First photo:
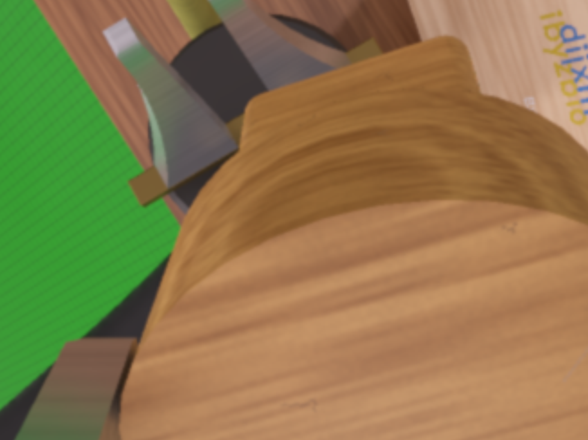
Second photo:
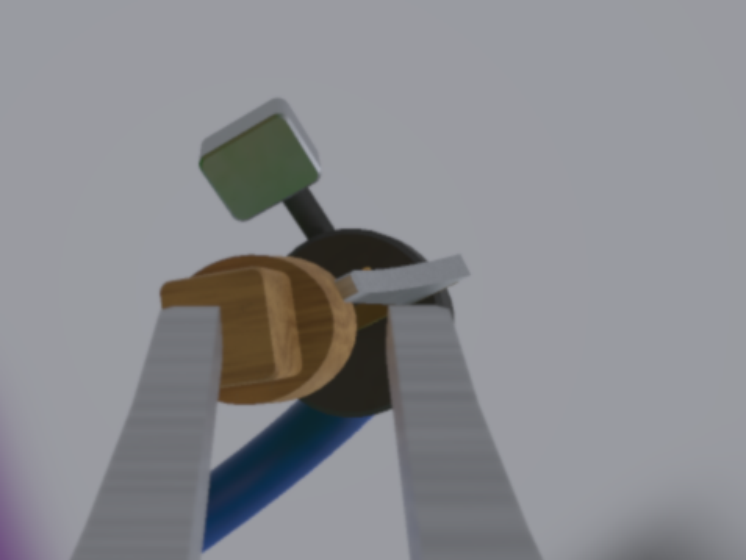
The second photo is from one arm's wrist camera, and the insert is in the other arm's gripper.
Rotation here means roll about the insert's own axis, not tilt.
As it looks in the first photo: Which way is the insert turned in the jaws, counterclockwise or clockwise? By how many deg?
16.9° counterclockwise
